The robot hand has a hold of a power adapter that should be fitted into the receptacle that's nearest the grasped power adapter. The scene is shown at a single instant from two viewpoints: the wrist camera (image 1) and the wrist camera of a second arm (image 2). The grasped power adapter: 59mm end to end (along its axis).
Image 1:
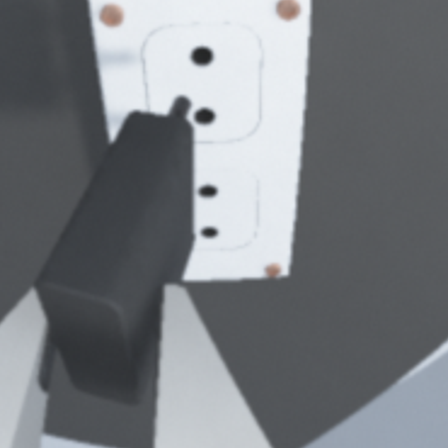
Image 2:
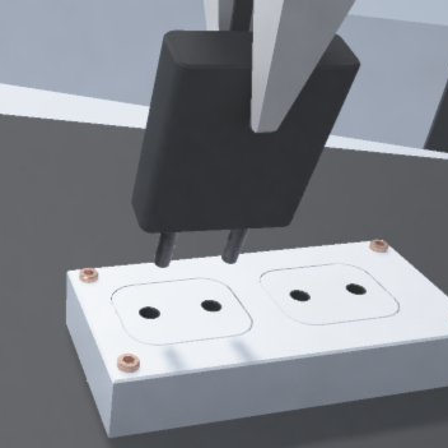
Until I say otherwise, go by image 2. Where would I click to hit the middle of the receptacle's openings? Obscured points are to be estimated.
(180, 309)
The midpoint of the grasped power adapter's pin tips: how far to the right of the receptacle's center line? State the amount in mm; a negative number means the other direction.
2
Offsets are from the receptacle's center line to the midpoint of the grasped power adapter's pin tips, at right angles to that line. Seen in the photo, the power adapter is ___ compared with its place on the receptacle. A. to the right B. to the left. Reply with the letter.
A
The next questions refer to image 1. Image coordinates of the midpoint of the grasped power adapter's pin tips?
(184, 133)
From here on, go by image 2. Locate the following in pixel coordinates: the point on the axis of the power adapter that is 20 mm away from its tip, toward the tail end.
(214, 202)
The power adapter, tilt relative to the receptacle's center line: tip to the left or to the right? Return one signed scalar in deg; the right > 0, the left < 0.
-6
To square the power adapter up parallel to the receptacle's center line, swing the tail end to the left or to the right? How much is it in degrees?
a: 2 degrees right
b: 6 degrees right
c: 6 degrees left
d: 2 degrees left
c
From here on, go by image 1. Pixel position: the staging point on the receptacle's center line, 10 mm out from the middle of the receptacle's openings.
(203, 110)
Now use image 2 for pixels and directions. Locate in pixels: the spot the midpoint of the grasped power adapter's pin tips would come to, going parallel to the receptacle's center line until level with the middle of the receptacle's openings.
(186, 318)
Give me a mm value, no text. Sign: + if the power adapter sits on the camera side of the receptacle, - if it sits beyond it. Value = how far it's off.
4
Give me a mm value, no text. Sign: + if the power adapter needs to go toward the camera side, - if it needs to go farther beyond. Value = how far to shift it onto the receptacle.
-4
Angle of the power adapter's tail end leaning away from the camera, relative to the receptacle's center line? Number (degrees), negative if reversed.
-12
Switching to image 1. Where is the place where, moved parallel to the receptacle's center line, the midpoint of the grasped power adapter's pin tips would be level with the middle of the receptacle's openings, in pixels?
(185, 88)
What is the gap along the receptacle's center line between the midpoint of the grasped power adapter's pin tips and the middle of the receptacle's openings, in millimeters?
19 mm
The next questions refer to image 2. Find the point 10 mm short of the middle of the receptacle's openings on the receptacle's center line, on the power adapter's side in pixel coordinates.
(185, 279)
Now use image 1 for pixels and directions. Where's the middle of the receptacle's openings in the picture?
(203, 87)
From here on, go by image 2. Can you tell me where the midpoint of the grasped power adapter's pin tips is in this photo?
(195, 261)
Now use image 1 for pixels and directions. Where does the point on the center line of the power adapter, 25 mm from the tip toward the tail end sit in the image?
(152, 212)
